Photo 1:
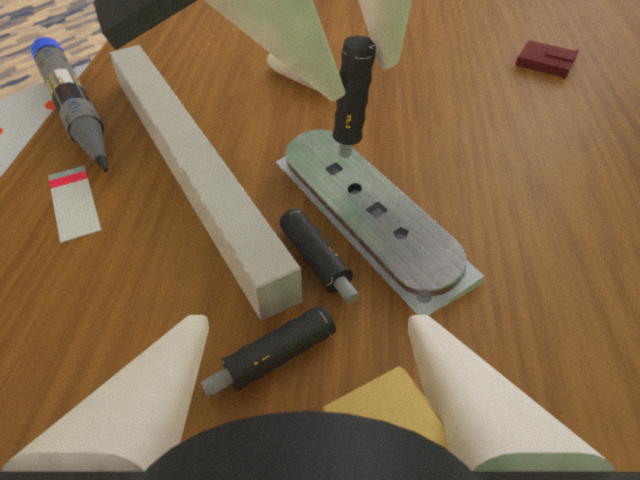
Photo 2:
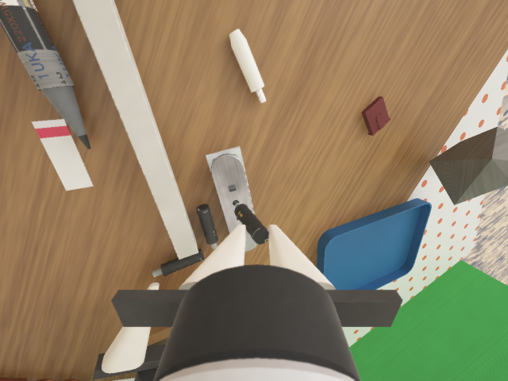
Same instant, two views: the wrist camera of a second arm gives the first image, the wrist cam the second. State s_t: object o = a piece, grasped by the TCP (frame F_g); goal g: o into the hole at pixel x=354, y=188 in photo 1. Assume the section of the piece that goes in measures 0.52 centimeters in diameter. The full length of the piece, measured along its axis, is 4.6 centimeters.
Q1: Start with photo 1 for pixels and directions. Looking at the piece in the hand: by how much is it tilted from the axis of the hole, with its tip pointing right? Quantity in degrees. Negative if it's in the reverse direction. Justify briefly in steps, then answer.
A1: Tip at (344, 154)
30 mm back along its center line: (354, 85)
If it were straight, that would be at (334, 91)
The difference has a component of 20.0 px right
At about 2.88 px/mm, that's 20.0 / 2.88 = 6.9 mm
Its rear end leans asin(6.9 / 30) = 13° that way, so its tip points left
Final answer: -13

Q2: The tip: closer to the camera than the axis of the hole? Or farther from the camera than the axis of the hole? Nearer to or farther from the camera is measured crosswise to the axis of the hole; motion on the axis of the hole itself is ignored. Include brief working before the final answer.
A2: Photo 1: tip at (344, 154), hole at (354, 188)
Photo 2: tip at (237, 205), hole at (235, 203)
Let g be the gap along the axis, d the offset away from photo 1's camera, and s the offset to the right in photo 1
s ≈ -1.8 mm
In photo 1 it looks 14.1 mm out along the axis: 0.67 g + 0.74 d = 14.1
In photo 2 it looks 2.2 mm out along the axis: 0.49 g - 0.78 d + 0.39 s = 2.2
Solving: g = 14.9 mm, d = 5.6 mm
Final answer: Farther

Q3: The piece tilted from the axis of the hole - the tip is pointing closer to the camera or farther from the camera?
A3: Closer

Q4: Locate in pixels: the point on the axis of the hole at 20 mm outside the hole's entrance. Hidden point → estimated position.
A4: (349, 153)

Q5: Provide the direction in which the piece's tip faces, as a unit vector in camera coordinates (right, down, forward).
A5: [-0.06, 0.68, 0.73]

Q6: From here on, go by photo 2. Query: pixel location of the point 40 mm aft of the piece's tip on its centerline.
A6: (258, 232)

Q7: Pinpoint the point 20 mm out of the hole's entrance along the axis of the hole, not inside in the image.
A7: (238, 214)

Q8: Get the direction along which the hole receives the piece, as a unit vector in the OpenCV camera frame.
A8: [-0.19, -0.43, 0.88]

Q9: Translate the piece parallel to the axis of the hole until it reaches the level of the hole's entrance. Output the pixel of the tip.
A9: (235, 197)

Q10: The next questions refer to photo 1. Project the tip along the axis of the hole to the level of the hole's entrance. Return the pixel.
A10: (348, 179)
